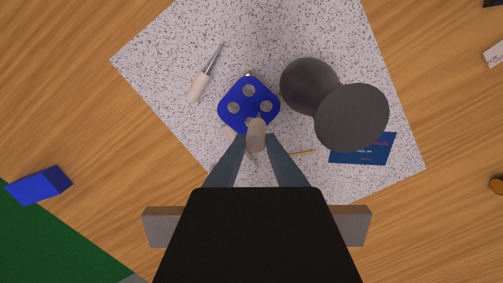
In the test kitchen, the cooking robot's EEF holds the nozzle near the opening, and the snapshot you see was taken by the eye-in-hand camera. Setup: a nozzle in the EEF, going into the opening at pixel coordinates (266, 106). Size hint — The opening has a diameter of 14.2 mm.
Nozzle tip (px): (259, 112)
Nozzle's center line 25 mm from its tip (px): (258, 119)
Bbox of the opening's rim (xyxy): [259, 100, 272, 112]
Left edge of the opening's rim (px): (259, 107)
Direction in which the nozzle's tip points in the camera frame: [0.06, -0.39, 0.92]
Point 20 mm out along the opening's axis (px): (266, 111)
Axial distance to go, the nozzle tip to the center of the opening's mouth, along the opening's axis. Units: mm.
Hard to tell from this far: roughly 0 to 16 mm. A closer look would help.
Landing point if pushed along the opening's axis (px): (259, 111)
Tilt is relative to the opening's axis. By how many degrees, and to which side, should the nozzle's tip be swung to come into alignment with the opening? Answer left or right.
2.3 degrees, left
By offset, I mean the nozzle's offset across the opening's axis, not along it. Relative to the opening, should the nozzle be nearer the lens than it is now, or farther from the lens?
Nearer
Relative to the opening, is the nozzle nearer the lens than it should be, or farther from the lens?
Farther
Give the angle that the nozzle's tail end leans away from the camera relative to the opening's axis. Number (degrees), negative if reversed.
-0.5
